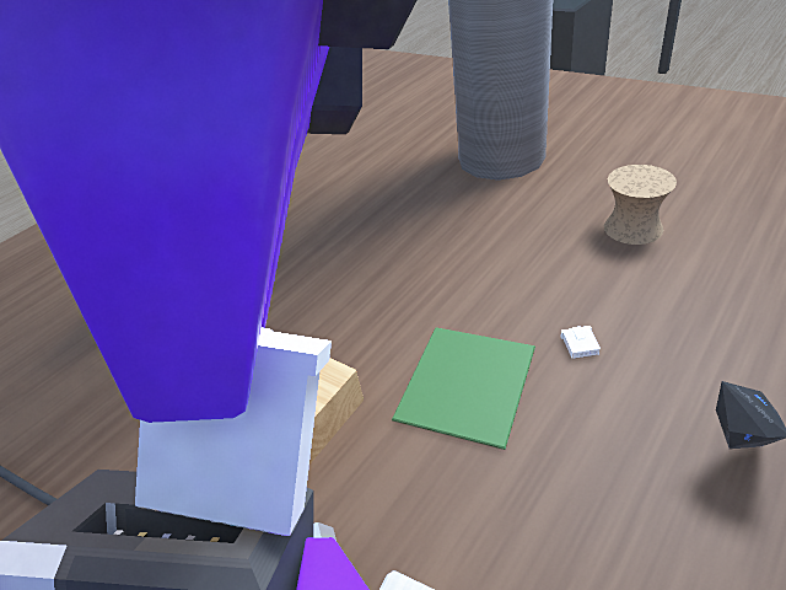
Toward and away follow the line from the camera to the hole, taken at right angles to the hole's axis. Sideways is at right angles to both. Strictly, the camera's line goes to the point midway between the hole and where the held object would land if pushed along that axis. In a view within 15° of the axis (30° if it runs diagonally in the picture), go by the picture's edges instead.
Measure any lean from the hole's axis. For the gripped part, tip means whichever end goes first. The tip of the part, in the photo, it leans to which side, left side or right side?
left
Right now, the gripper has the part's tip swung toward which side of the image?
Left
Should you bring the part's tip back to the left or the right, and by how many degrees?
The right, 6°
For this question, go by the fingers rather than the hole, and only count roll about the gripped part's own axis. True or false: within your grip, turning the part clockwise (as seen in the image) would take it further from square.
True
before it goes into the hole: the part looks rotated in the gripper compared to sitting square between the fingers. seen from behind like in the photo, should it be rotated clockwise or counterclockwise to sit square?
counterclockwise
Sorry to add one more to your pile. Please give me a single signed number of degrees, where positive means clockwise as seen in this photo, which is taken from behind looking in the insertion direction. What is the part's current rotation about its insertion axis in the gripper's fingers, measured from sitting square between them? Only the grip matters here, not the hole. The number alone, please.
16
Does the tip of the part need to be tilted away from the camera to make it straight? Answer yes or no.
no
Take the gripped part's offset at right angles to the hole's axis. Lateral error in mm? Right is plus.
5 mm
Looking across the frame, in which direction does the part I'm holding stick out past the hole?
To the right.
